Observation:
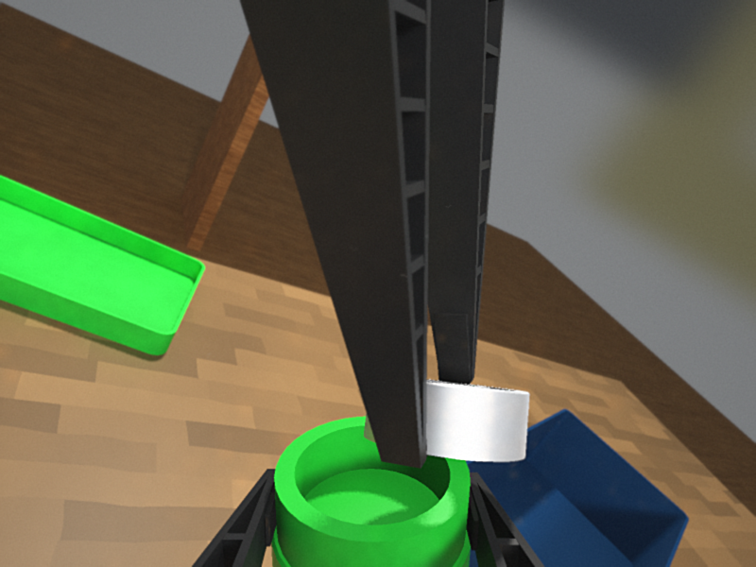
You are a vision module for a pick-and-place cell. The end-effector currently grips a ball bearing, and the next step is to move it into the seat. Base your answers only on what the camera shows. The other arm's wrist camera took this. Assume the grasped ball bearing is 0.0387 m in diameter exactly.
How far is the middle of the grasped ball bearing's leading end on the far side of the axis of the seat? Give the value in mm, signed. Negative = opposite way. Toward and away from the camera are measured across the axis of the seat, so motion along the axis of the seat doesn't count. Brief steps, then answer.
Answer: Leading end at x=442, y=444, seat at x=372, y=468
Gap along the axis ≈ 9.5 mm
Pushed straight in, it lands at x=440, y=477
Its miss has a component of 4.6 px closer to the camera
Scale that way ≈ 2.55 px/mm
Offset = 4.6 / 2.55 = 1.8 mm
Answer: -1.8
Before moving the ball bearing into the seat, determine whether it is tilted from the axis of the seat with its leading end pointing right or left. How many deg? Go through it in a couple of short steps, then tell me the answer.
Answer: Leading end at x=442, y=444
10 mm back along its center line: x=446, y=402
If it were straight, that would be at x=445, y=408
The difference has a component of 2.5 px right
At about 4.18 px/mm, that's 2.5 / 4.18 = 0.6 mm
Its back end leans asin(0.6 / 10) = 3° that way, so its leading end points left
Answer: 3 degrees left
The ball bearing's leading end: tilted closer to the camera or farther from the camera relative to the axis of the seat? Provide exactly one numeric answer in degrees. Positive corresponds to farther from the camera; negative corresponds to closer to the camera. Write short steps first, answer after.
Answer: If it were straight, the ball bearing would be seen about 56° from end-on
It's seen about 83° from end-on
Its back end leans 83 - 56 = 27° farther from the camera, so its leading end points closer to the camera
Answer: -27
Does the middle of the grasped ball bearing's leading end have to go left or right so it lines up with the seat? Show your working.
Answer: Leading end at x=442, y=444, seat at x=372, y=468
Gap along the axis ≈ 9.5 mm
Pushed straight in, it lands at x=440, y=477
Its miss has a component of 68.3 px right
Scale that way ≈ 4.0 px/mm
Offset = 68.3 / 4.0 = 17.1 mm
Answer: left
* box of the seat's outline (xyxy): [294, 425, 450, 524]
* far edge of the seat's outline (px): x=378, y=425
